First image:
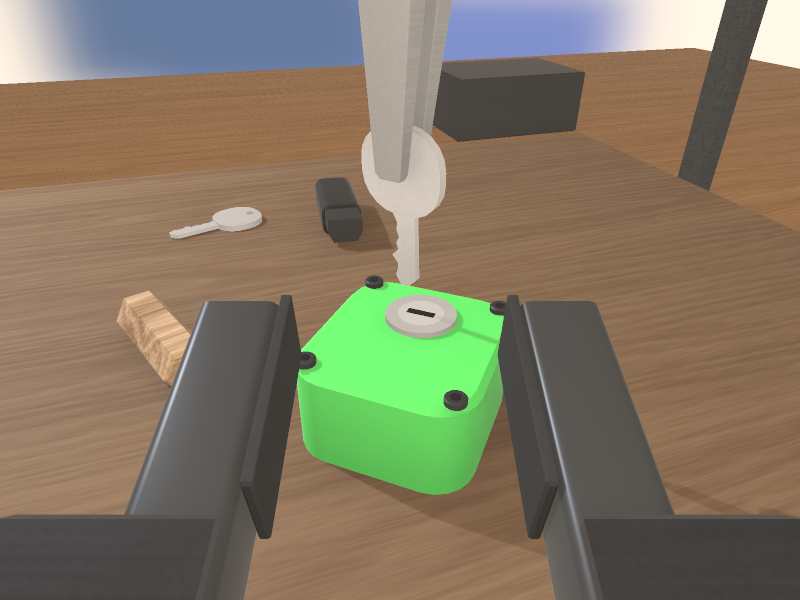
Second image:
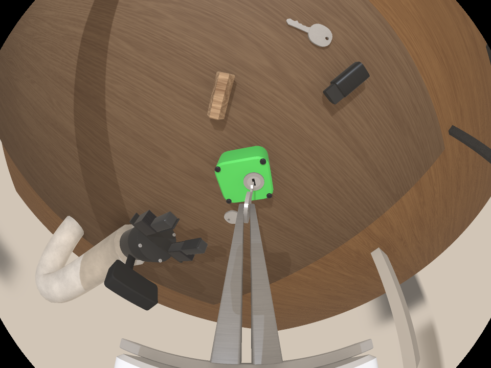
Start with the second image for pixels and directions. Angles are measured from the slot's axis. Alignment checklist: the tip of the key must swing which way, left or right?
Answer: left

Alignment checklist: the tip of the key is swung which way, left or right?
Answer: right

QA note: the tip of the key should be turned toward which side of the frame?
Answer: Left

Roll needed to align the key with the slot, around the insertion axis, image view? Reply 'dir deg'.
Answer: ccw 12

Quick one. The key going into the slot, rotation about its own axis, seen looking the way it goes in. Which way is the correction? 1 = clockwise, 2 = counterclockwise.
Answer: 2

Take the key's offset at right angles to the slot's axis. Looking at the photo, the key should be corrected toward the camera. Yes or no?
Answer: No

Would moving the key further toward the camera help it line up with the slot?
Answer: No
